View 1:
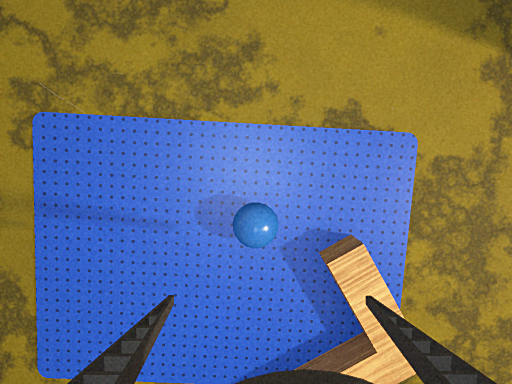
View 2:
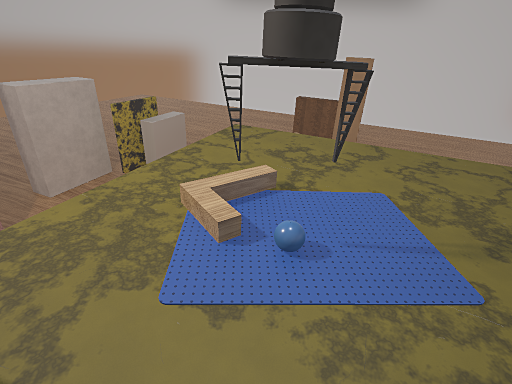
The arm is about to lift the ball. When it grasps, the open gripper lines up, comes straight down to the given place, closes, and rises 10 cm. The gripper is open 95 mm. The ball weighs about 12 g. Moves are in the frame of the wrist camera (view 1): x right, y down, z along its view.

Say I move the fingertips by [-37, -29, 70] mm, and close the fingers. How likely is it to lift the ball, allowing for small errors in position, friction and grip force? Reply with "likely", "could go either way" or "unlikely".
could go either way
